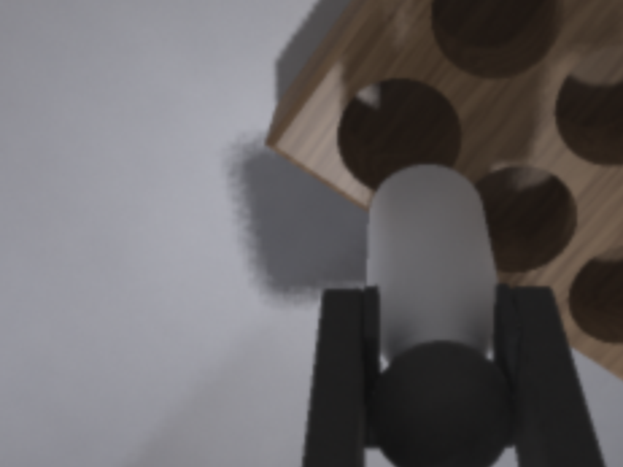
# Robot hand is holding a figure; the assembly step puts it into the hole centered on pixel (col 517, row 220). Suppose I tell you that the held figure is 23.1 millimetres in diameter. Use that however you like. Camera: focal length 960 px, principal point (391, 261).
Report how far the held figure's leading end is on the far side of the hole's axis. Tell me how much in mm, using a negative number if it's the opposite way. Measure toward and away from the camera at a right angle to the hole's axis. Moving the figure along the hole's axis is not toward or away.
-4.7
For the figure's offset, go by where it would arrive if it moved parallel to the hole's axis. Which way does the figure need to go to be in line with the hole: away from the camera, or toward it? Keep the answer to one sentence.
It needs to go away from the camera.
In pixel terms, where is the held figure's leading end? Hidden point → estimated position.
(426, 216)
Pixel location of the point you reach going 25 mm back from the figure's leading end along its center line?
(431, 277)
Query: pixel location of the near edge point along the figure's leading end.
(416, 166)
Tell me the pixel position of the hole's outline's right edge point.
(577, 210)
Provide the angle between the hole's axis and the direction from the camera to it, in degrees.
27
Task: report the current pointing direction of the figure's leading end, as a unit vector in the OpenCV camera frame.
[0.00, -0.48, 0.88]
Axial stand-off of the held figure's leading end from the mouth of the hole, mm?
0.2 mm
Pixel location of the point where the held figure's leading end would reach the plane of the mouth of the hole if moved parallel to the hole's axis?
(426, 216)
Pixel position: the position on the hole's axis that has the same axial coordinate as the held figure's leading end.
(517, 221)
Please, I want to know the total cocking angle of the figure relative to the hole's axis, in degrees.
0
